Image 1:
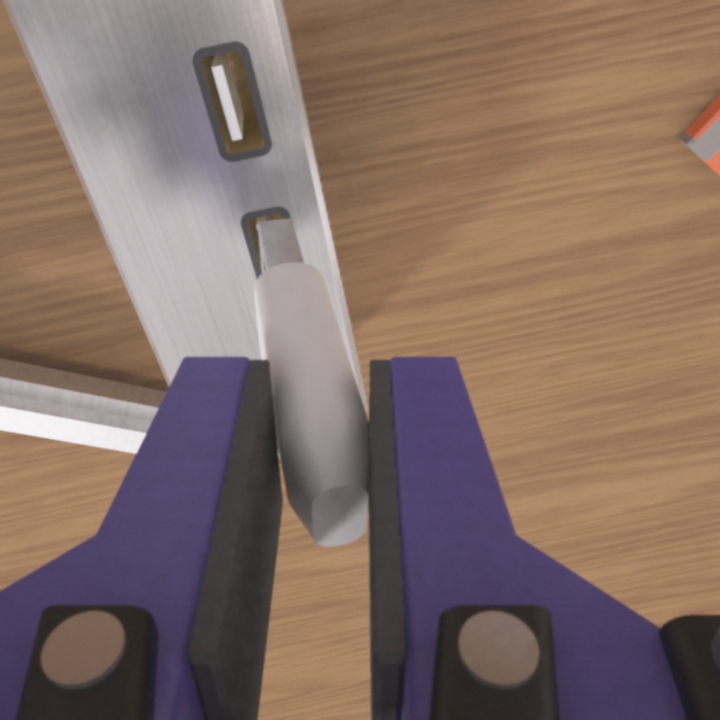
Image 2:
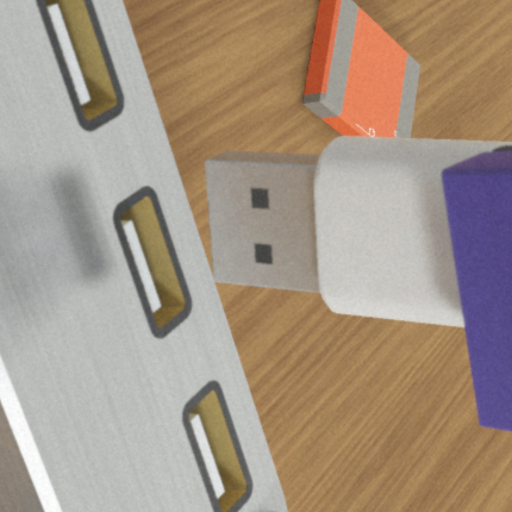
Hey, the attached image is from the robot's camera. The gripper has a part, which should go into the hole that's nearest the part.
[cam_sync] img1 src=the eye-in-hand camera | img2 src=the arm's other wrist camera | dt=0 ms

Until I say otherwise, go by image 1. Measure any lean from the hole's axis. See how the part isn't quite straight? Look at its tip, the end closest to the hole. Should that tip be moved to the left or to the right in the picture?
Right
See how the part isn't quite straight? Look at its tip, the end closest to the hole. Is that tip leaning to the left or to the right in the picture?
Left
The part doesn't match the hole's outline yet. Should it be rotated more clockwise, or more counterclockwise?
It should be rotated more counterclockwise.
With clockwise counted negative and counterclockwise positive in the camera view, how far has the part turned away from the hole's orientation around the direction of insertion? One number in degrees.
-10°
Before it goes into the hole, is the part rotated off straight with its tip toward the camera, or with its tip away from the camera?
It's rotated with its tip toward the camera.
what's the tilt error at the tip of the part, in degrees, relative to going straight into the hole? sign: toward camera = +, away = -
+9°
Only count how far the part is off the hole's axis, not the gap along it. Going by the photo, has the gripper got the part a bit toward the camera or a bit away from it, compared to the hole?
A bit toward the camera, 4.2 mm.
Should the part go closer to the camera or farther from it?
Farther
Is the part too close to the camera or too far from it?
Too close
